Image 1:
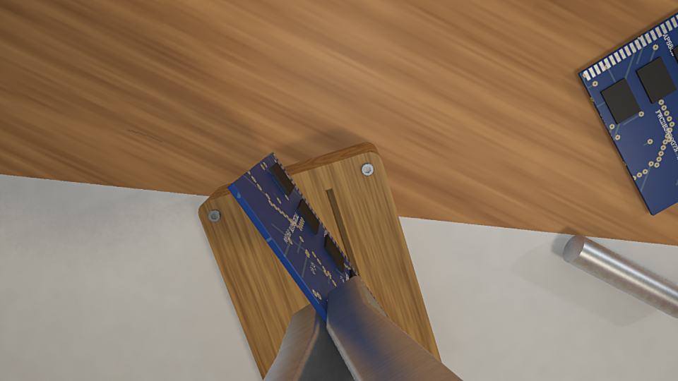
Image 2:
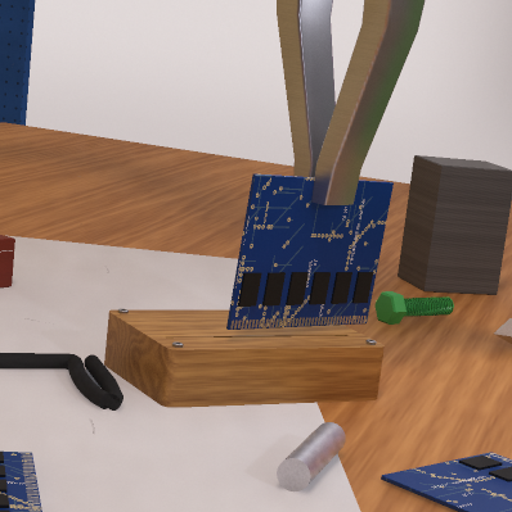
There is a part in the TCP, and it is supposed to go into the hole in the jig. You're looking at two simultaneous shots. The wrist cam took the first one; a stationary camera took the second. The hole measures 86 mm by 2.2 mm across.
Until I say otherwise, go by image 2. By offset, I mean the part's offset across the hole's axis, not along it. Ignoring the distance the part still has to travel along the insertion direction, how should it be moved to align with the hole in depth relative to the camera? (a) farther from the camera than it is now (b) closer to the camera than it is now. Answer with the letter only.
b

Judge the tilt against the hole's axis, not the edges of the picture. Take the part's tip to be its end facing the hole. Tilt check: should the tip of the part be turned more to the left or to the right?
right

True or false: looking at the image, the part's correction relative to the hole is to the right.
False

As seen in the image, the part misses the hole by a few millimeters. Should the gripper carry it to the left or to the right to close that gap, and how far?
To the left, 16.4 mm

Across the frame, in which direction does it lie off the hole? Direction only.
right
